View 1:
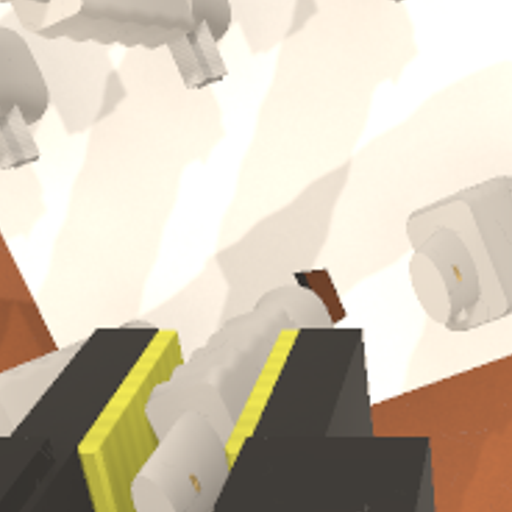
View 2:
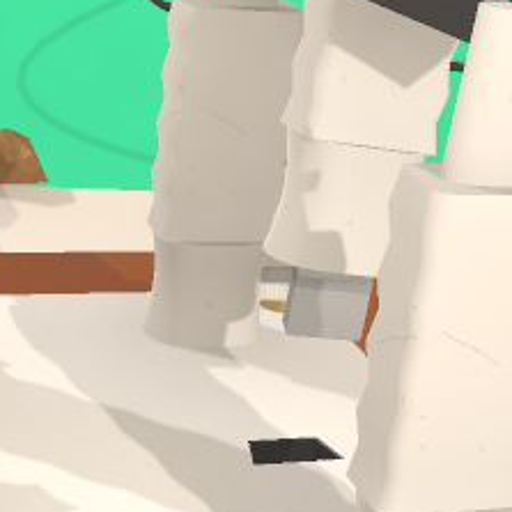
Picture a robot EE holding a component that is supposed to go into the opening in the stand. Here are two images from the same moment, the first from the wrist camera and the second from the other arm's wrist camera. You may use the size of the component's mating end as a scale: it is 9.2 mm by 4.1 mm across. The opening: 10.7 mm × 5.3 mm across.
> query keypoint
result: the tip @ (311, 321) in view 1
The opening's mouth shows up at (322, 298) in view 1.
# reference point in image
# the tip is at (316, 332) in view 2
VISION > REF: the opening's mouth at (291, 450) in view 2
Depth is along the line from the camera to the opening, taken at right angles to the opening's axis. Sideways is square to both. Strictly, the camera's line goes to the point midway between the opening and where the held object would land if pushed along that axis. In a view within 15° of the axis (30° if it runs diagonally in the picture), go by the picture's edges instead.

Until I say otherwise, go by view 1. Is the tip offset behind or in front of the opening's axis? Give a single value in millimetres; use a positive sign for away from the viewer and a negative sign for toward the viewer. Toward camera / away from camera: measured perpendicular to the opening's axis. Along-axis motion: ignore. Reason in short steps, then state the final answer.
View 1: tip at (311, 321), opening at (322, 298)
View 2: tip at (316, 332), opening at (291, 450)
Let g be the gap along the axis, d the offset away from view 1's camera, and s the offset downward in view 1
s ≈ 2.4 mm
In view 1 it looks 3.3 mm out along the axis: 0.36 g + 0.93 d - 0.02 s = 3.3
In view 2 it looks 13.6 mm out along the axis: 0.89 g - 0.38 d + 0.25 s = 13.6
Solving: g = 13.9 mm, d = -1.8 mm
So: -1.8

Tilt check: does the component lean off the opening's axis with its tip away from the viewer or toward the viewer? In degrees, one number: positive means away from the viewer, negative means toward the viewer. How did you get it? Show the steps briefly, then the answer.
If it were straight, the component would be seen about 22° from end-on
It's seen about 20° from end-on
Its back end leans 22 - 20 = 2° toward the viewer, so its tip points away from the viewer
So: 2

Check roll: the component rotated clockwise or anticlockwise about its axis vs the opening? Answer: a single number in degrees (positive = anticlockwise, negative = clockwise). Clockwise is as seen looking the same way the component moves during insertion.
-3

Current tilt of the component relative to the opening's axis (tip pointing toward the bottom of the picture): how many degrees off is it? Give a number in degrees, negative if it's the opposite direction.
-6

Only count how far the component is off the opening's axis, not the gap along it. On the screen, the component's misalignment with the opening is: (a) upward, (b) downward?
(b) downward

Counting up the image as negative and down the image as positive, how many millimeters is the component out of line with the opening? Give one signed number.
+2.4 mm

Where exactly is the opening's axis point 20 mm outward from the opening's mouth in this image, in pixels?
(280, 321)

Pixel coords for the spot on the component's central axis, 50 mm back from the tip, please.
(215, 440)

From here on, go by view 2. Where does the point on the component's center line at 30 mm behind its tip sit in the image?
(370, 76)

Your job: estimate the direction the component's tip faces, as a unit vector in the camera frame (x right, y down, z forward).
[-0.20, 0.96, 0.21]

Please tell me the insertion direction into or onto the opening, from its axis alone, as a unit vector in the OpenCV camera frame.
[-0.13, 0.94, 0.32]

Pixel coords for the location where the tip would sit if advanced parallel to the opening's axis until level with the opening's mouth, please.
(301, 440)

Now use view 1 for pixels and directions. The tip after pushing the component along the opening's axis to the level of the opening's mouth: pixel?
(337, 305)

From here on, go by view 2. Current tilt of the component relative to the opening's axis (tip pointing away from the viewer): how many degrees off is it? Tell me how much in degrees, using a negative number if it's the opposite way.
-6

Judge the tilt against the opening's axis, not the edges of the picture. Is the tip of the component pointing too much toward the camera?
Yes

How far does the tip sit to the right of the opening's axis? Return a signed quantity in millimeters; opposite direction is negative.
1.0
